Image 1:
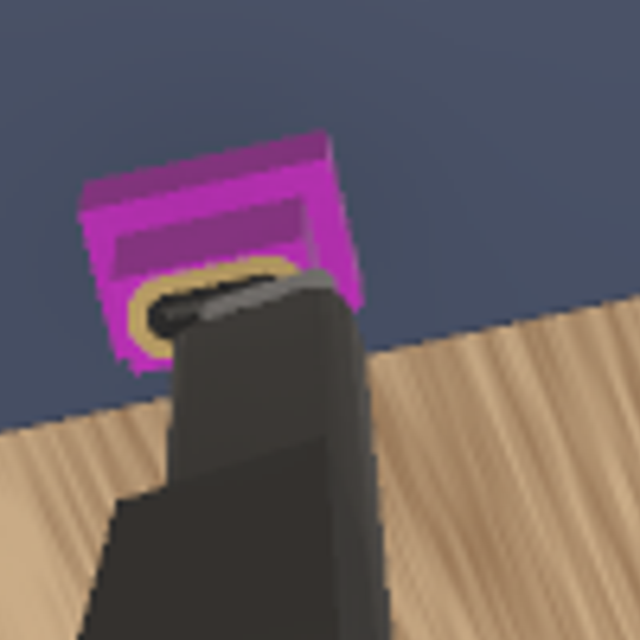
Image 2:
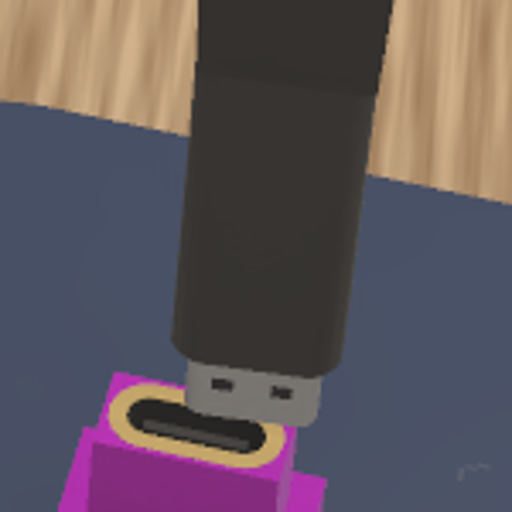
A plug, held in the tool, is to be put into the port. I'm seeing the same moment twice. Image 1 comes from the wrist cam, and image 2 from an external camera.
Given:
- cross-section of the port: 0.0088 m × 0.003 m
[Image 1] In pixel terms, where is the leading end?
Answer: (268, 300)
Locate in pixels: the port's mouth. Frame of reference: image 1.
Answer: (218, 307)
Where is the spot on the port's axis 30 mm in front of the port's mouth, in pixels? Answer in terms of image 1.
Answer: (206, 528)
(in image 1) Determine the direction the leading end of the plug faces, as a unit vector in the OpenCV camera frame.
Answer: [-0.01, -0.26, 0.96]
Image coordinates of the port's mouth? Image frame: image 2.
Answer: (196, 426)
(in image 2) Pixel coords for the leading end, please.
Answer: (250, 407)
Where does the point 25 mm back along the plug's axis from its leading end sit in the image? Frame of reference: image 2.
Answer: (280, 134)
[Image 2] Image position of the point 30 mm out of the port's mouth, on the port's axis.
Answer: (231, 81)
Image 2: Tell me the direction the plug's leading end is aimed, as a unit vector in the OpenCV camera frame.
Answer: [-0.06, 0.56, 0.83]
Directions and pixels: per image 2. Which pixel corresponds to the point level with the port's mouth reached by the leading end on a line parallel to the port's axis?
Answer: (248, 430)
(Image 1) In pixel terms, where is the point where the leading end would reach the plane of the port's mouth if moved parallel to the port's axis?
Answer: (268, 287)
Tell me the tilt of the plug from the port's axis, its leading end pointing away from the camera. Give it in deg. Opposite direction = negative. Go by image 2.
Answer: 2
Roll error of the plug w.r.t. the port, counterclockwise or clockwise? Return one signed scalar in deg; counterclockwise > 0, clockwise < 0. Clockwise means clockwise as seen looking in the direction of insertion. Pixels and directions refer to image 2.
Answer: 6
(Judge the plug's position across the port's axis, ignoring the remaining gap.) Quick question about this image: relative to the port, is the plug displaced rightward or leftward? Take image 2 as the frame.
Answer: It's displaced rightward.
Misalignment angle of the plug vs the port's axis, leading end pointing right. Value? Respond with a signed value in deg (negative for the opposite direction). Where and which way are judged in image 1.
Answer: -1
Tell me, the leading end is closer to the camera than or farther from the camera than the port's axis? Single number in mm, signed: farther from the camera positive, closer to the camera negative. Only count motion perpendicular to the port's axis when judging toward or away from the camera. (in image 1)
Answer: -1.4
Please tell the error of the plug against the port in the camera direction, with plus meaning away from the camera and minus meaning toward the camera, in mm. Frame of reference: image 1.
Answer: -1.4 mm
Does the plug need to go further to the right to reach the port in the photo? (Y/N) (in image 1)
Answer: N
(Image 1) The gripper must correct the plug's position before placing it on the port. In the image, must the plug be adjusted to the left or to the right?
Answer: To the left
